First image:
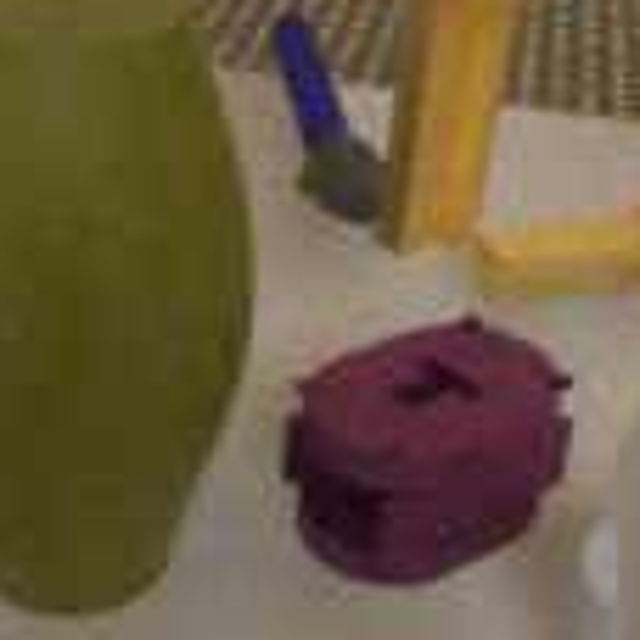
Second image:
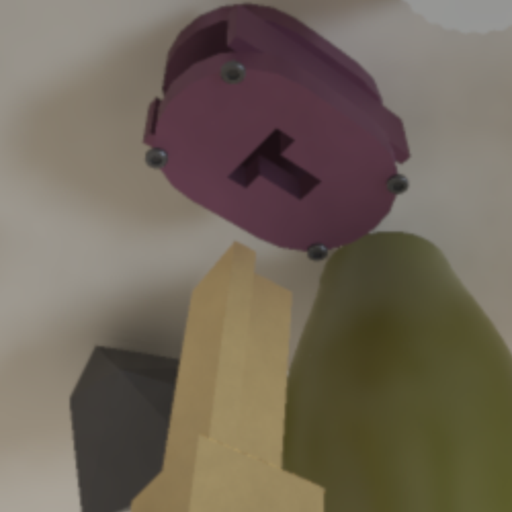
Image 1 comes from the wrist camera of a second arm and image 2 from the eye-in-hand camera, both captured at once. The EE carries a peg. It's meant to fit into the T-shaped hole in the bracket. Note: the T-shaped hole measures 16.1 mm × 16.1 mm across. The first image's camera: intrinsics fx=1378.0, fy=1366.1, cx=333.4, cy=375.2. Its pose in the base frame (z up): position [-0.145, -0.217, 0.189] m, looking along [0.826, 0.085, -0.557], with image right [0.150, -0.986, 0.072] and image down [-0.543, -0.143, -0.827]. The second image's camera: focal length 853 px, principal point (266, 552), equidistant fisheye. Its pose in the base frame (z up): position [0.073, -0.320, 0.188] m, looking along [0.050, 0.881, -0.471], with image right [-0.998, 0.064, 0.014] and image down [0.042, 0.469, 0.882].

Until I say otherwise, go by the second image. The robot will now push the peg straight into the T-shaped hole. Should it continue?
No. Tilt the peg's rear end 4 degrees right, pivoting on its tip. Twist it 5 degrees clockwise, as seen from its rear end. Move the peg 7 mm right and 7 mm towards the camera. Then guide it straight in.
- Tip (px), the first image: (415, 240)
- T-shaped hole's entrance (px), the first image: (429, 387)
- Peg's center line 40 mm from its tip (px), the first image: (448, 29)
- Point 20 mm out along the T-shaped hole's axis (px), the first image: (441, 298)
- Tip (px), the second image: (248, 284)
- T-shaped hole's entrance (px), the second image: (281, 172)
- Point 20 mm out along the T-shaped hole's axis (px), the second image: (284, 233)
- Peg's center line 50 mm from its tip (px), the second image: (224, 503)
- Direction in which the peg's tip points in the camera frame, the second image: [0.06, -0.87, 0.49]
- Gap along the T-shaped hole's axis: 27 mm
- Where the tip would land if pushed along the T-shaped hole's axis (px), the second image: (248, 197)
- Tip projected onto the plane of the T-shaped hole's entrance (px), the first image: (401, 362)
